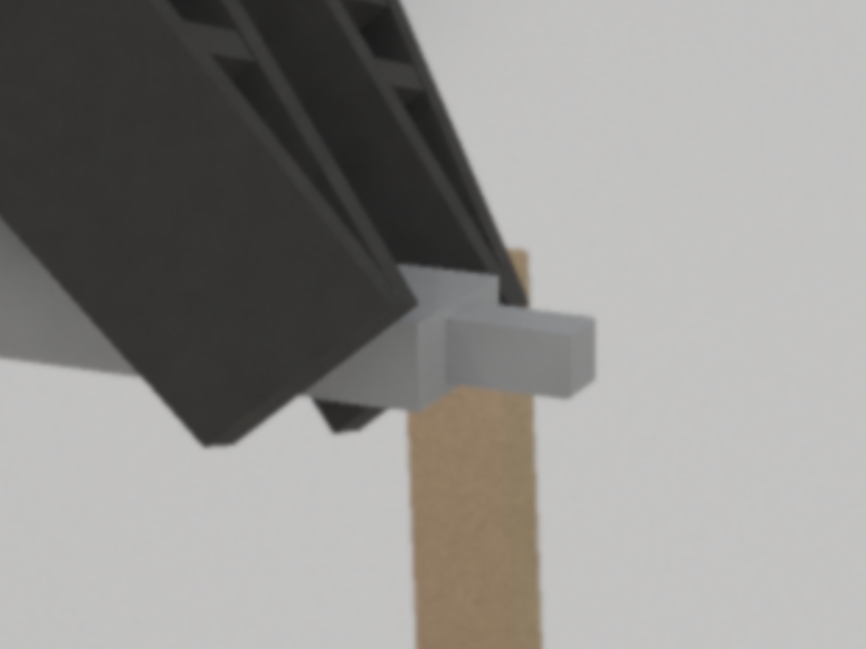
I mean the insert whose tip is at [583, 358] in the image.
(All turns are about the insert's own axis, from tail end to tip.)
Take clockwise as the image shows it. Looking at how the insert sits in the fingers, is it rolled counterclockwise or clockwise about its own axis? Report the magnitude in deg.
14° counterclockwise
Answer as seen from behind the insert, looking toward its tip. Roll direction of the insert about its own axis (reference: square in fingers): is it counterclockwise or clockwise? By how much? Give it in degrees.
14° clockwise
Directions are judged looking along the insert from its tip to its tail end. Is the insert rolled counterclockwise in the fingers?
Yes
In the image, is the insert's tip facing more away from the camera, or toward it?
Toward
